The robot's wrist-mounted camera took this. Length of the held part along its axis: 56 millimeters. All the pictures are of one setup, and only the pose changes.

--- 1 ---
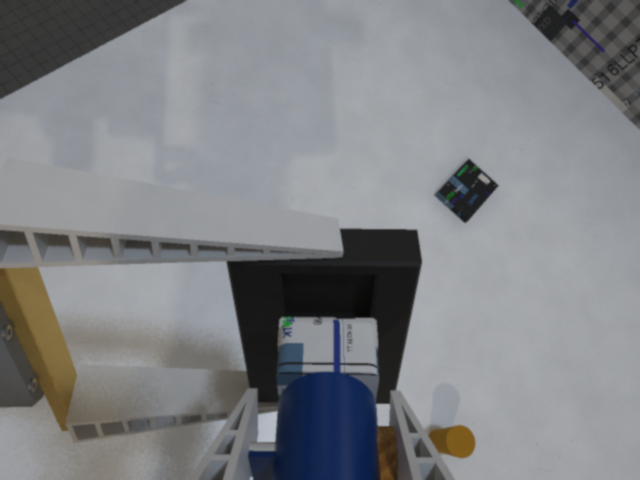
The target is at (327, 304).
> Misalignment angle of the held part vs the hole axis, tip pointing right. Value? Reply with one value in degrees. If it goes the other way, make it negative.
0.0
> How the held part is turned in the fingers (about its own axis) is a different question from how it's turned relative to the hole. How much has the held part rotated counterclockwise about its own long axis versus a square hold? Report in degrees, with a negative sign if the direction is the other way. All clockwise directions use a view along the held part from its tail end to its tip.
0.0
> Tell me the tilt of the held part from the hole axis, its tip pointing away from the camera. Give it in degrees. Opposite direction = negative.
0.0
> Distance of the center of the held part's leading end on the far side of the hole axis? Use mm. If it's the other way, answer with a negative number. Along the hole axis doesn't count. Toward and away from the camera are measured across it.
0

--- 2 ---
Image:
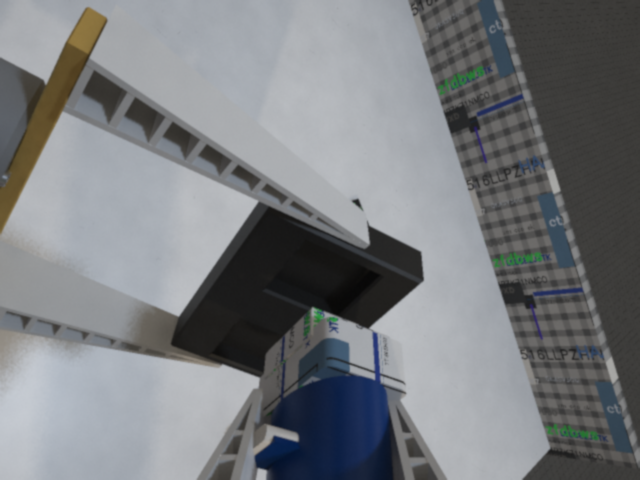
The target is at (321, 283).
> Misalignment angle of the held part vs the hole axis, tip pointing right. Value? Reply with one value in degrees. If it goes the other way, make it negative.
-2.9
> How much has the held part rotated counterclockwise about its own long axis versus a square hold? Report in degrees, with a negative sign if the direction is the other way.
-31.6
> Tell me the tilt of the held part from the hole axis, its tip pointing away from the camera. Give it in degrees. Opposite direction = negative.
-1.6
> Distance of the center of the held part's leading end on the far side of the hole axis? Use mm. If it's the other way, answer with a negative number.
-2

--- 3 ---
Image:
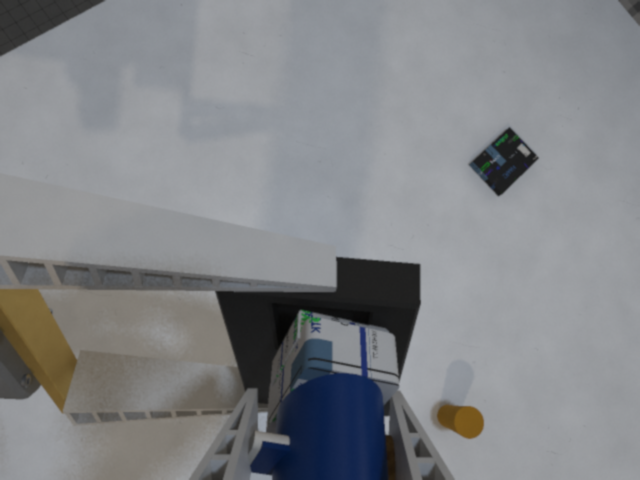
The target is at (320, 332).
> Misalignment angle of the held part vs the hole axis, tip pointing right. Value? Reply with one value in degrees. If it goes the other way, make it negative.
-5.0
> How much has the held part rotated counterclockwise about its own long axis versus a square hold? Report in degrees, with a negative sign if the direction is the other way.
-19.0
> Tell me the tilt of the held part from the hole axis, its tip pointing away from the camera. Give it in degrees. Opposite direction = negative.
7.0
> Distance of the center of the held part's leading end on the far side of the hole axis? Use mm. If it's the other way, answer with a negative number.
0

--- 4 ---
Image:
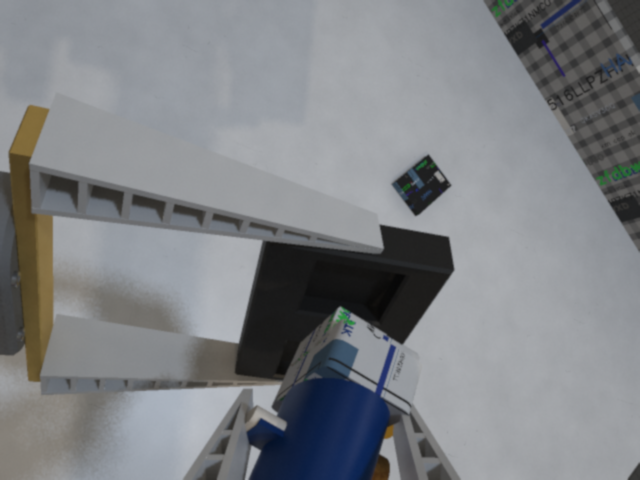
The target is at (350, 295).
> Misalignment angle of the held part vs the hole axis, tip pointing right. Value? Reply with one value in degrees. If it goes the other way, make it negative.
18.6
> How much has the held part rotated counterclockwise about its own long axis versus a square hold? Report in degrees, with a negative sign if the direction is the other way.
-25.8
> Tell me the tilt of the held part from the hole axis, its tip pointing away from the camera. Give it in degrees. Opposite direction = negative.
2.8
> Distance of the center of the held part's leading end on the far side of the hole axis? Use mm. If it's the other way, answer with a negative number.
-1

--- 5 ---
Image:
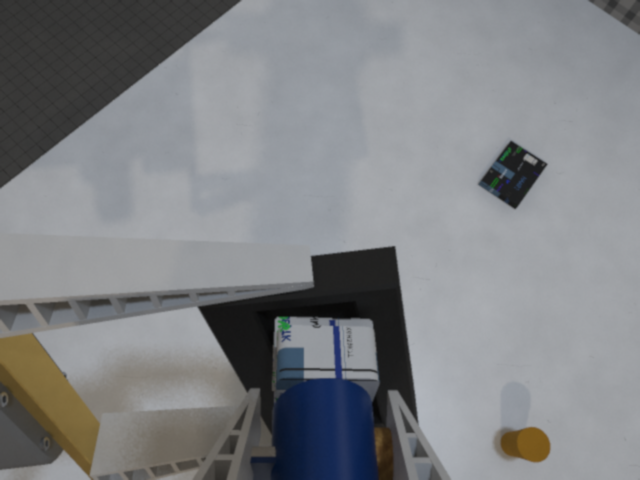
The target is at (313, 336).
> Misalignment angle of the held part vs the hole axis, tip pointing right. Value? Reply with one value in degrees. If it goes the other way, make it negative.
-2.6
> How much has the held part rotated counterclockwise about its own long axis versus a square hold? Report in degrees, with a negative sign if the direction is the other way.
-5.2
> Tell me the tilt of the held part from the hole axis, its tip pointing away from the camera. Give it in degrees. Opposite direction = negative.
-4.2
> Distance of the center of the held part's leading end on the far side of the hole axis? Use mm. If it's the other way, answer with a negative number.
0

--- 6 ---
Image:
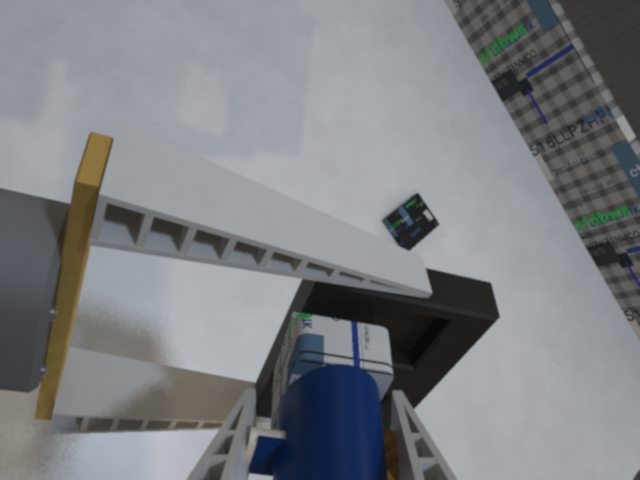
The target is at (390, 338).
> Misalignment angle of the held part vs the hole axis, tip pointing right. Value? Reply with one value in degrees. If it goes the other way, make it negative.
-1.2
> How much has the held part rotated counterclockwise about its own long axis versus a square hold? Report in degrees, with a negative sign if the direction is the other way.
-13.8
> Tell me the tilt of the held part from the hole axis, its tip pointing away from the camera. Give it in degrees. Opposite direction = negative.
5.8
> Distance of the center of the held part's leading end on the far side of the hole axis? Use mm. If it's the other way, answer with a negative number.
-6

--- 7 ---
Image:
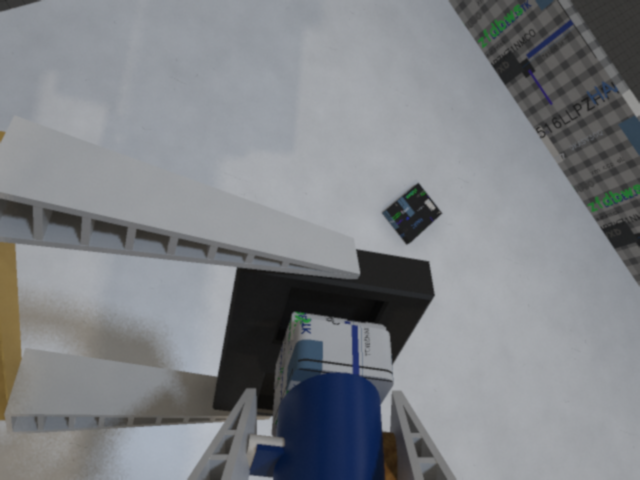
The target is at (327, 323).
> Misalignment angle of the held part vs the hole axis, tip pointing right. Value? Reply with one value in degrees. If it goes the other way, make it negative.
0.1
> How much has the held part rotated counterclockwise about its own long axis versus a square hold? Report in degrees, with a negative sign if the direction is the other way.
-12.7
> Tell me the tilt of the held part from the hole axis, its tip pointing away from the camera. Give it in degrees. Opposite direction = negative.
0.0
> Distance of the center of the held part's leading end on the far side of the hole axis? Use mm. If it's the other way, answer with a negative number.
0

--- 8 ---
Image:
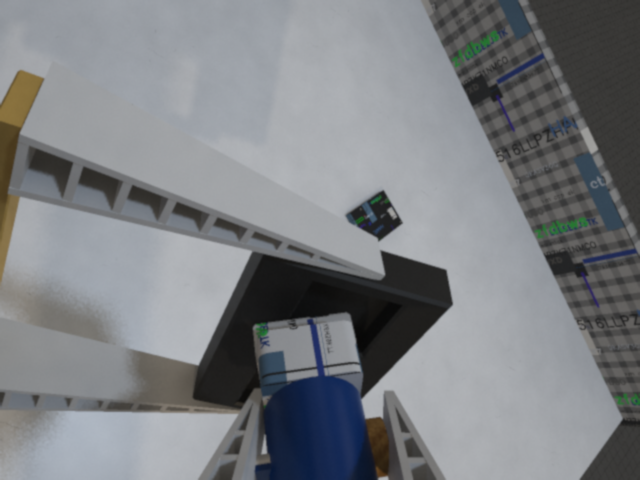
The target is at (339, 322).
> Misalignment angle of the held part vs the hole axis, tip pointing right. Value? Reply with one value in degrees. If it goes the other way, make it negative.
-9.7
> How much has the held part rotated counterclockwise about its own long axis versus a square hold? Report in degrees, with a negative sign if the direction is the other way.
-0.3
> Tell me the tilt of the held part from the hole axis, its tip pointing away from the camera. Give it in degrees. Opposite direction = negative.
-3.5
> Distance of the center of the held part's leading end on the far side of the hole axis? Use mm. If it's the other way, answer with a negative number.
3
